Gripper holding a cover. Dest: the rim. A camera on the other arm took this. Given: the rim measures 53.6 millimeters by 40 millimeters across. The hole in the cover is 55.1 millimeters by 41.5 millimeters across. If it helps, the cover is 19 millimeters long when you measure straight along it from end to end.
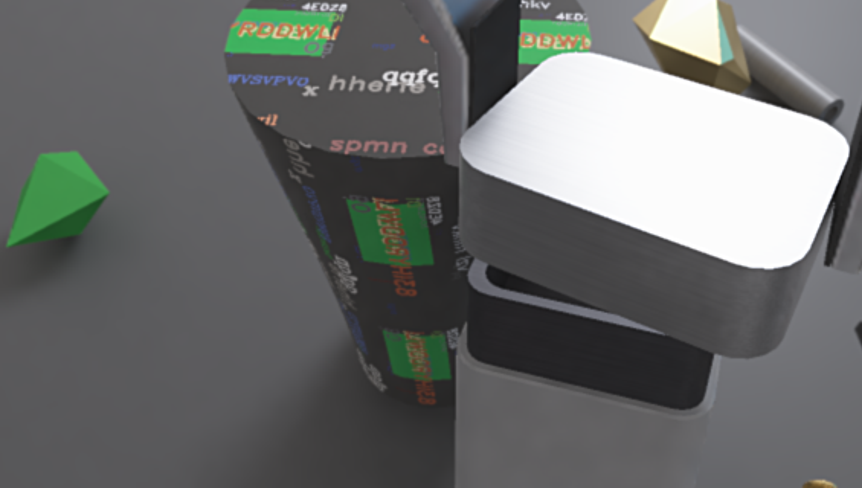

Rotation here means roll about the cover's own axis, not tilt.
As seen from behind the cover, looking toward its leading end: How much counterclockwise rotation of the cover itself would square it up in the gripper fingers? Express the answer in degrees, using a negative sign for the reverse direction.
+7
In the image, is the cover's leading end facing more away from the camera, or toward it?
Away
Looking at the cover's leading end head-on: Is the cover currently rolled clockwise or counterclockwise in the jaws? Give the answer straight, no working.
Counterclockwise
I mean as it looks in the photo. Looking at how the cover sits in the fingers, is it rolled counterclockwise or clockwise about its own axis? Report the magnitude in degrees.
Clockwise, 7 degrees
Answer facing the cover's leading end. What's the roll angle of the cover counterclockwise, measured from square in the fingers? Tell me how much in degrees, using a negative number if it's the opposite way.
+7
